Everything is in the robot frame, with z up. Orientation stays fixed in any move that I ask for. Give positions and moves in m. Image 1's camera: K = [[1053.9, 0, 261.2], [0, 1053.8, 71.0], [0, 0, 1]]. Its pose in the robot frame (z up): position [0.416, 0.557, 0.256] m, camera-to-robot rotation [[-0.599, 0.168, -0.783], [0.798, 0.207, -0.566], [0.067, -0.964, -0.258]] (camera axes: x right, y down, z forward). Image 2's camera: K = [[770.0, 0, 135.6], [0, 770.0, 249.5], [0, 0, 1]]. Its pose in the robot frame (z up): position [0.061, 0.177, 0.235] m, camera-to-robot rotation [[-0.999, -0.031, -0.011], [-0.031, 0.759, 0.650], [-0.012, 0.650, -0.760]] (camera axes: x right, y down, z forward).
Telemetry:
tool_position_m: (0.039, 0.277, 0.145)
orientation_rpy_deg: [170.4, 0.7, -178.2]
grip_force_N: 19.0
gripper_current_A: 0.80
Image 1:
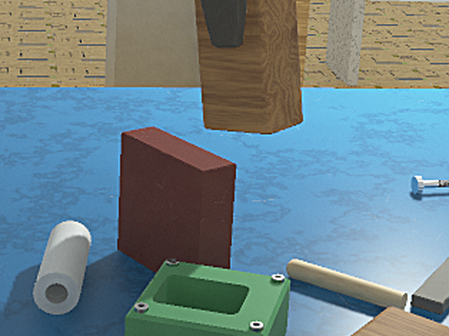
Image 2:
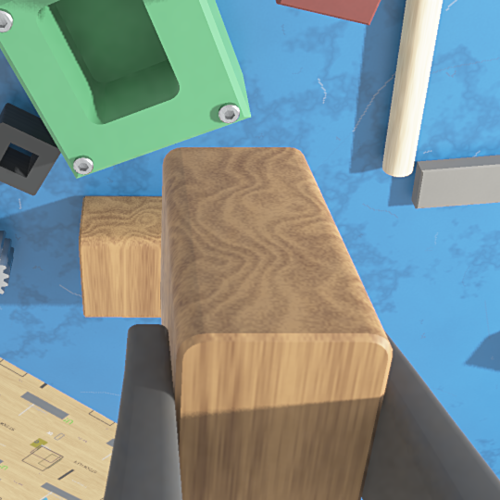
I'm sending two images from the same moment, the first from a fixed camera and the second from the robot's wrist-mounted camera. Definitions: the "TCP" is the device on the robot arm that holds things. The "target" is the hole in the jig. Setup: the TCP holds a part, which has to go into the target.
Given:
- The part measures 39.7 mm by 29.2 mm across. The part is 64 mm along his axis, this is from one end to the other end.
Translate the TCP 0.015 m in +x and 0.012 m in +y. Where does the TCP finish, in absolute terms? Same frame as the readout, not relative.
(0.054, 0.289, 0.145)

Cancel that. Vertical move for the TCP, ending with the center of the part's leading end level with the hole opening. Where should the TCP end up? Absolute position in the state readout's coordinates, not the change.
(0.039, 0.277, 0.069)
